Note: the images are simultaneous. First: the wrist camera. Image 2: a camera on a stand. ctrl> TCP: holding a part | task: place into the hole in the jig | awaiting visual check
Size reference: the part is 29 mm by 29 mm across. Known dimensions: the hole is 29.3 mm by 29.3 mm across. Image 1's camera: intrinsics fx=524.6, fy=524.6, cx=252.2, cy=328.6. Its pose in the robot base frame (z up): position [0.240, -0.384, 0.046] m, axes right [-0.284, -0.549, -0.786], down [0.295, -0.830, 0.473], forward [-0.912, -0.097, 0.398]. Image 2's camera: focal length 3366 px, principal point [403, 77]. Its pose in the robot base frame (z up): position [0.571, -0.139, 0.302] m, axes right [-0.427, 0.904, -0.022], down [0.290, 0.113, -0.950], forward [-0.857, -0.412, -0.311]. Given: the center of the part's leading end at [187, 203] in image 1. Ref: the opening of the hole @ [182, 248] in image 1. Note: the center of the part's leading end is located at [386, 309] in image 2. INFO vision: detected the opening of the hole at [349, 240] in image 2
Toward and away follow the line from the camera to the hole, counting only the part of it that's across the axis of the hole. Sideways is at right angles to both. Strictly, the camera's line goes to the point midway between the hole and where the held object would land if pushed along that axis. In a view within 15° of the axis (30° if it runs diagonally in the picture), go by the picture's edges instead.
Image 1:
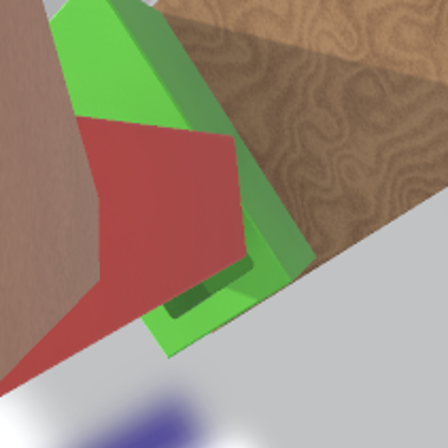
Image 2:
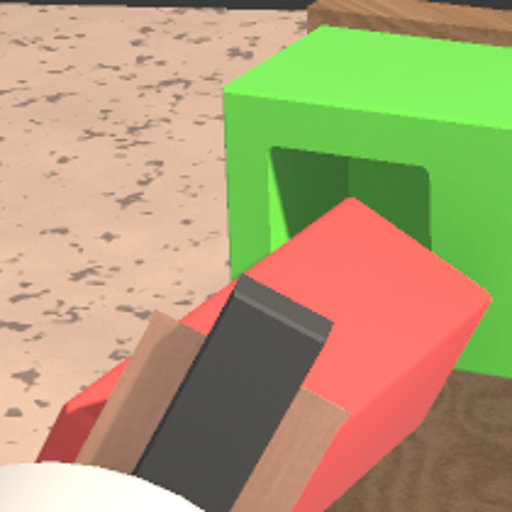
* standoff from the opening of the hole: 3.4 mm
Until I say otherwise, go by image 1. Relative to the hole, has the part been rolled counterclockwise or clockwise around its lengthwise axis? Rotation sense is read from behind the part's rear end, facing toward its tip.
clockwise
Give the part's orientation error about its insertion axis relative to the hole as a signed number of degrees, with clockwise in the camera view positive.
29°
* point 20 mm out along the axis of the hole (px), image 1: [147, 262]
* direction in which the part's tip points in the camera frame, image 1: [0.28, -0.30, 0.91]
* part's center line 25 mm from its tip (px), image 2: [317, 365]
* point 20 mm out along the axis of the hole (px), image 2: [294, 282]
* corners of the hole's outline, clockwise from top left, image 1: [113, 232], [192, 168], [256, 266], [173, 321]
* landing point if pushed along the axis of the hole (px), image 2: [395, 302]
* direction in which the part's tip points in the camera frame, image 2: [0.43, -0.29, 0.86]
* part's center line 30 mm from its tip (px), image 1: [127, 214]
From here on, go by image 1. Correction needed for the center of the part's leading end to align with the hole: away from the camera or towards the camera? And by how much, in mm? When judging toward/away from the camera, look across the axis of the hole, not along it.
away, 6.6 mm
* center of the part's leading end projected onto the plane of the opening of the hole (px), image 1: [192, 202]
